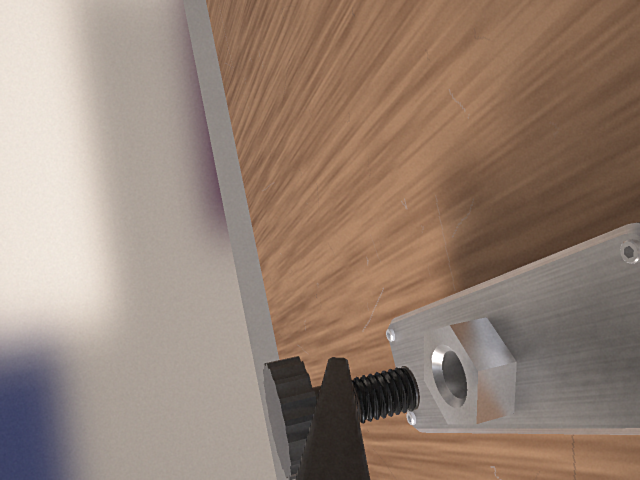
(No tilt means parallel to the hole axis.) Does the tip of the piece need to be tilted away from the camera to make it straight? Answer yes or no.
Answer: yes

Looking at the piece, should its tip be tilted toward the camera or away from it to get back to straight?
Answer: away
